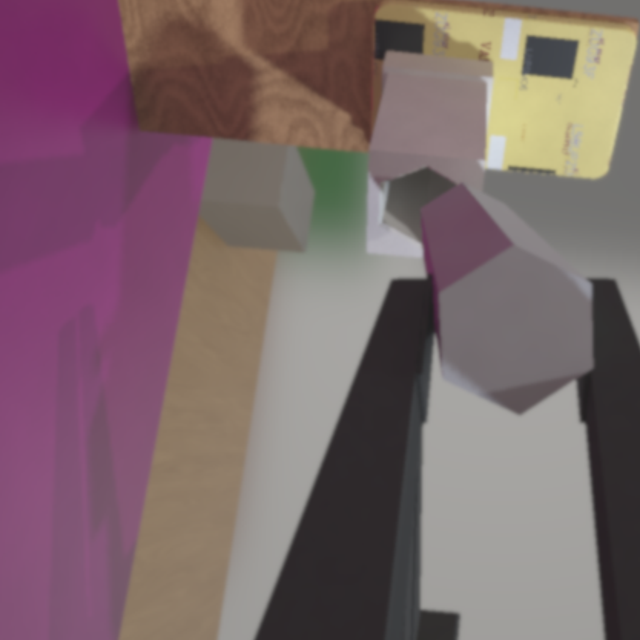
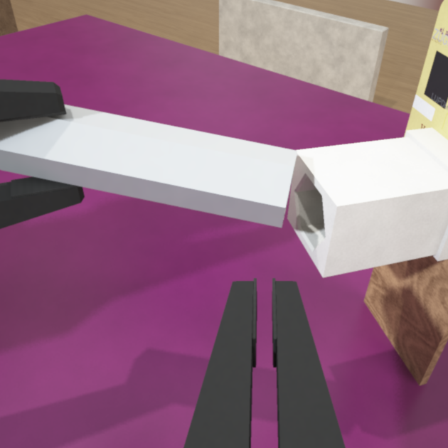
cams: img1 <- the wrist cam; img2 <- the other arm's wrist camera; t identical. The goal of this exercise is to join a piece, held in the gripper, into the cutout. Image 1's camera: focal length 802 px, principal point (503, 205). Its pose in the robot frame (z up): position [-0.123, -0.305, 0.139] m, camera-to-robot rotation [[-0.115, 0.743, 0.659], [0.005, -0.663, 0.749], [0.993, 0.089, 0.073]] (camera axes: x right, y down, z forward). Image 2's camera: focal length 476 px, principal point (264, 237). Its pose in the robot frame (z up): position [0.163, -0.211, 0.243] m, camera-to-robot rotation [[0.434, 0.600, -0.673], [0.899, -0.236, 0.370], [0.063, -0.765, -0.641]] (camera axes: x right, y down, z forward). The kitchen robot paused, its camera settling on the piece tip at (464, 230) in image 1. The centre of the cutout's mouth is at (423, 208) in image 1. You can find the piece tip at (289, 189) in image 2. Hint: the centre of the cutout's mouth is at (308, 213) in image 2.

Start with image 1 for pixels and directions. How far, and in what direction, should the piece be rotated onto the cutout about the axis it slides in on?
7 degrees clockwise
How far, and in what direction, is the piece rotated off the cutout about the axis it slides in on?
7 degrees counterclockwise
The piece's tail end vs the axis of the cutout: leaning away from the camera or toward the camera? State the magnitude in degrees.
toward, 28 deg
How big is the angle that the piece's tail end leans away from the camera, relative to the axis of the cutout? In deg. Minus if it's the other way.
-28
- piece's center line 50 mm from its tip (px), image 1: (481, 262)
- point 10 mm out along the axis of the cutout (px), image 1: (421, 228)
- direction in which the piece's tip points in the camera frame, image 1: [-0.13, -0.12, 0.98]
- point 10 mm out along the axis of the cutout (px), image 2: (284, 216)
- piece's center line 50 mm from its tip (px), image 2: (156, 162)
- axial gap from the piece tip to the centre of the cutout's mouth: 9 mm
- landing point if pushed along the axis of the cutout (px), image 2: (313, 186)
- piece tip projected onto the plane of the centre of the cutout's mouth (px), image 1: (465, 211)
